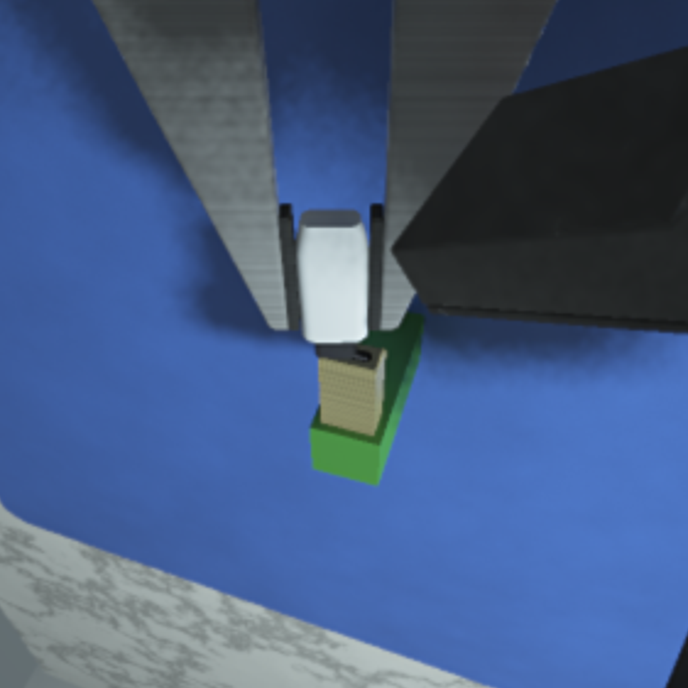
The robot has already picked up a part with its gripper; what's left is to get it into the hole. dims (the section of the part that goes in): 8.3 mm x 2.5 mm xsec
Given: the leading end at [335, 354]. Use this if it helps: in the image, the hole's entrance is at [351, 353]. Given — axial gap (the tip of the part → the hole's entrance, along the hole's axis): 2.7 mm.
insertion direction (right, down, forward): [0.00, 0.61, 0.79]
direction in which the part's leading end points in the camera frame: [0.01, 0.59, 0.81]
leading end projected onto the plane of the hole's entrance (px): [335, 363]
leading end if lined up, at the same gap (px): [351, 344]
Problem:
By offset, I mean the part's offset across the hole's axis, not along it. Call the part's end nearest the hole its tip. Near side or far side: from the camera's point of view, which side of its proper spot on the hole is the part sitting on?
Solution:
Near side
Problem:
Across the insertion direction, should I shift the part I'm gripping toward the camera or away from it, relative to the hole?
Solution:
I should shift it away from the camera.
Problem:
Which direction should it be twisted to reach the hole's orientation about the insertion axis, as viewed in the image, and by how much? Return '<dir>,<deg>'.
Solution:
clockwise,17
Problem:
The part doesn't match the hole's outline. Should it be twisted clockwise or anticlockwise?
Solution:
clockwise
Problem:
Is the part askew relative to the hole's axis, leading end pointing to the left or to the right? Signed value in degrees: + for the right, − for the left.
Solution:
0
